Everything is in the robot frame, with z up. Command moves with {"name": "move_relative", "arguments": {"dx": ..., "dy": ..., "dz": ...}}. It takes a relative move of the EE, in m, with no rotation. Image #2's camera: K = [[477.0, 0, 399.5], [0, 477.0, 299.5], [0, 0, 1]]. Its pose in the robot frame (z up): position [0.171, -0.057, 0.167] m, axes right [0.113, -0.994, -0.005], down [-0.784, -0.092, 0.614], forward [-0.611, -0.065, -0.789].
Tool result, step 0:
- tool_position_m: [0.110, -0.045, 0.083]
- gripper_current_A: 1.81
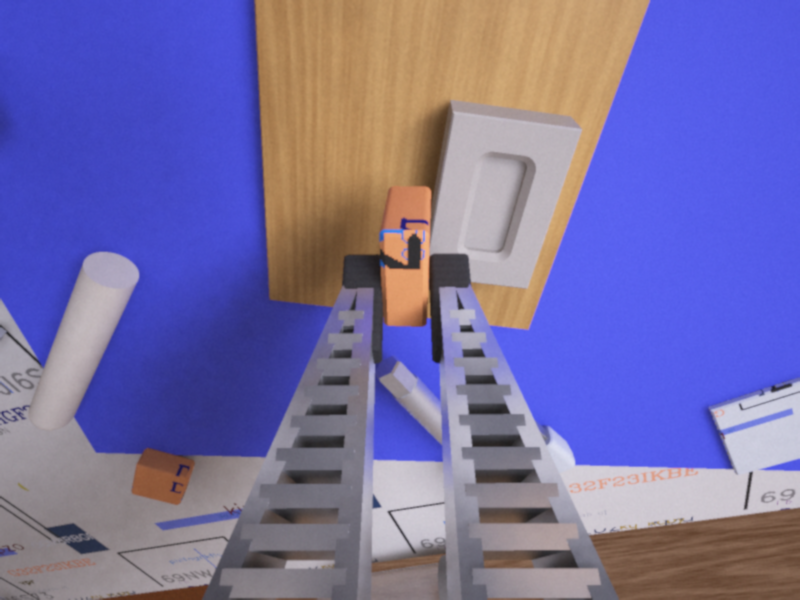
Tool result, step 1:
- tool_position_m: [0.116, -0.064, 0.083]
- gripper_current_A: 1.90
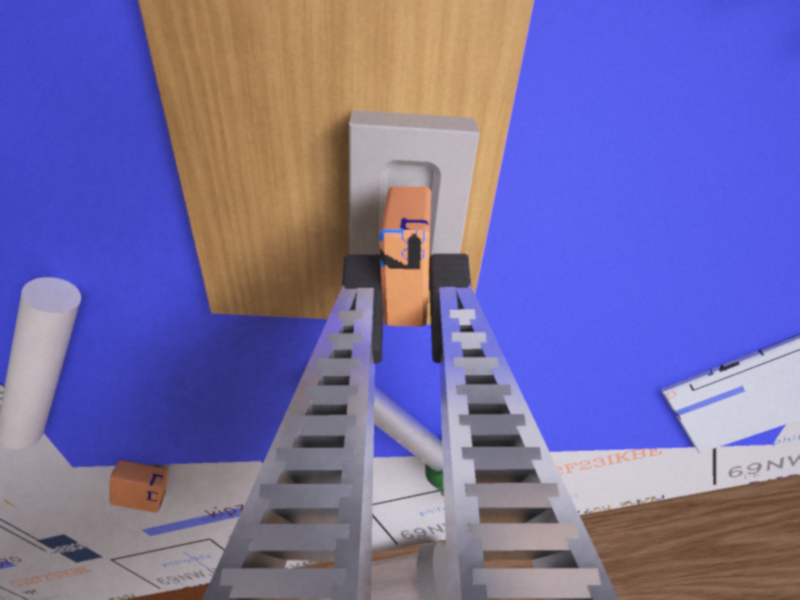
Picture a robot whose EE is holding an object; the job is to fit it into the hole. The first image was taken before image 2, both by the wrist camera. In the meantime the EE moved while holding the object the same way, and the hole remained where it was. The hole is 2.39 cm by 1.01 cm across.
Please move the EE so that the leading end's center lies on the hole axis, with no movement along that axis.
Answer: {"name": "move_relative", "arguments": {"dx": 0.000, "dy": 0.000, "dz": 0.000}}

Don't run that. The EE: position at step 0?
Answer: [0.110, -0.045, 0.083]

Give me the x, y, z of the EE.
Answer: [0.116, -0.064, 0.083]

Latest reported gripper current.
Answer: 1.90 A
